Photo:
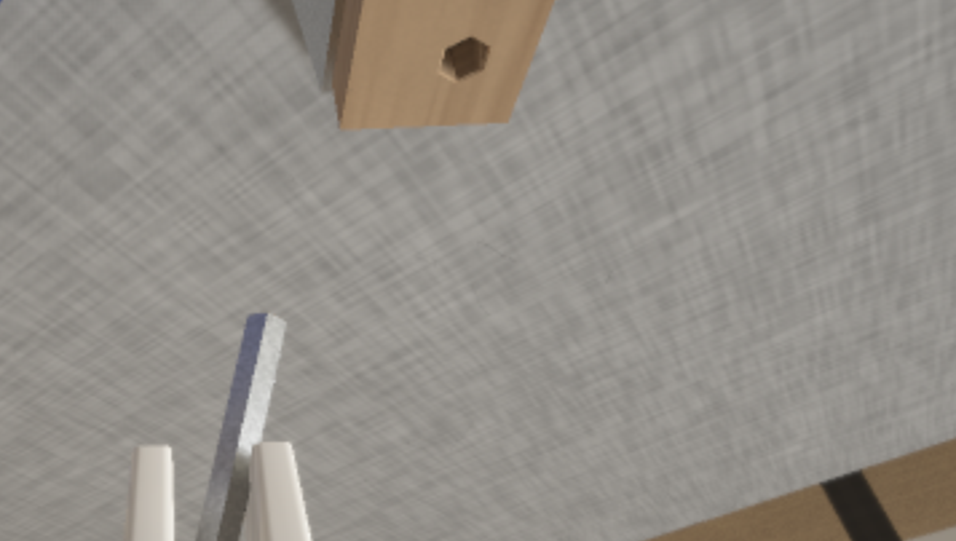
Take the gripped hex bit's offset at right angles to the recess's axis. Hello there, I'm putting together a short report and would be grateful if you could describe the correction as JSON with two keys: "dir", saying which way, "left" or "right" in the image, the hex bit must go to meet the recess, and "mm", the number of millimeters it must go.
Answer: {"dir": "right", "mm": 28.8}
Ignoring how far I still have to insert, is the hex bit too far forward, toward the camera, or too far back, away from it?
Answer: It's too far back.
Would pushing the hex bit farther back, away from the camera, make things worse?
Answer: Yes
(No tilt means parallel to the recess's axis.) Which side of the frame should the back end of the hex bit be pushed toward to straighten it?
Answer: Right
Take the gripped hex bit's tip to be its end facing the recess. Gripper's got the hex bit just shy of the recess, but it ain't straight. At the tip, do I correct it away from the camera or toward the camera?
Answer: Away
